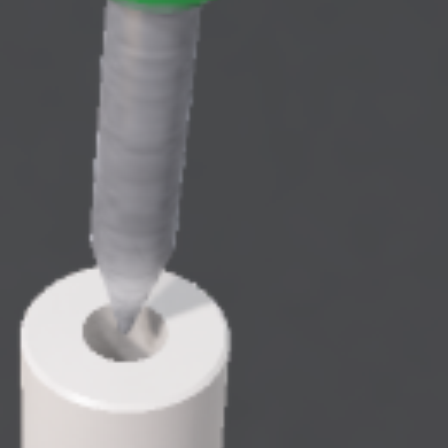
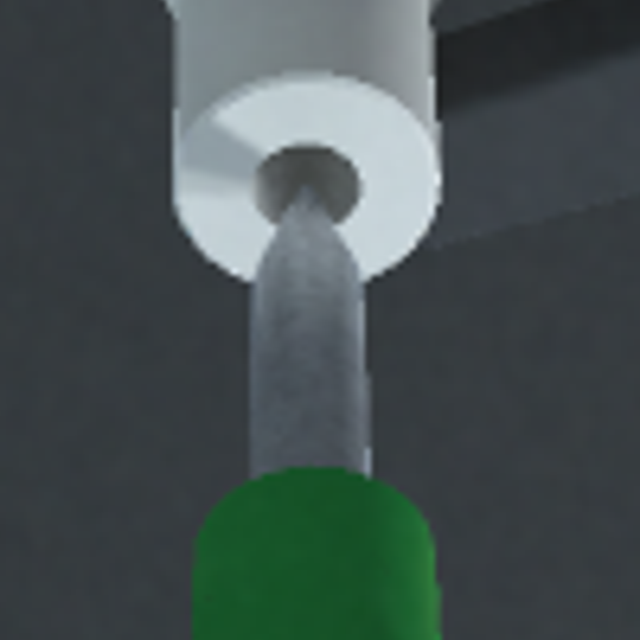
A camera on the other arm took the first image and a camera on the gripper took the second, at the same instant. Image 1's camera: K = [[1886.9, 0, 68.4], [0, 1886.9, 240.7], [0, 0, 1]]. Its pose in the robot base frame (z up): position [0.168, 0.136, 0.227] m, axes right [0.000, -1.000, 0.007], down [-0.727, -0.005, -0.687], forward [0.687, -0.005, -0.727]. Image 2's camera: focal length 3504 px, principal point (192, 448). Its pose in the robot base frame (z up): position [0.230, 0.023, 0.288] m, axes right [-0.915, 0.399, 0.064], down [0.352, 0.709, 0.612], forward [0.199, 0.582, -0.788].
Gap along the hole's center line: 0.2 mm
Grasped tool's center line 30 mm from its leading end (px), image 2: (313, 522)
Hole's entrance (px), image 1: (125, 331)
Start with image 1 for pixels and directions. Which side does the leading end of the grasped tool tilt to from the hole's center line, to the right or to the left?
Left
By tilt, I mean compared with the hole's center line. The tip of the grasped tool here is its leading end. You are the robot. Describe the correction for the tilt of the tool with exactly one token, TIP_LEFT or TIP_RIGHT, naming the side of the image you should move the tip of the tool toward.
TIP_RIGHT
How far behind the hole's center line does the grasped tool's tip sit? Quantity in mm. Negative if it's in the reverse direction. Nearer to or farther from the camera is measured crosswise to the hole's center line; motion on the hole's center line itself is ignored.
0.0
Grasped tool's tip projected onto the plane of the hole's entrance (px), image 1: (124, 331)
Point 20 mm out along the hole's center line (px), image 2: (310, 413)
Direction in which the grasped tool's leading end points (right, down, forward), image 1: [-0.04, 0.73, 0.68]
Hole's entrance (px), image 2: (306, 188)
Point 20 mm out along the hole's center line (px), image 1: (131, 113)
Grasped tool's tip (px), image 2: (306, 191)
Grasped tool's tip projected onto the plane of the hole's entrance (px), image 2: (306, 189)
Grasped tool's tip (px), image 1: (124, 329)
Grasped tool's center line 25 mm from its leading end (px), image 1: (149, 54)
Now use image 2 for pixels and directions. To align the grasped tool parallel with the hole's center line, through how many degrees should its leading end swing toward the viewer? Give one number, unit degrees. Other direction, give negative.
3
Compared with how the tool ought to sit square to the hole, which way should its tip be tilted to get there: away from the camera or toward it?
Toward it
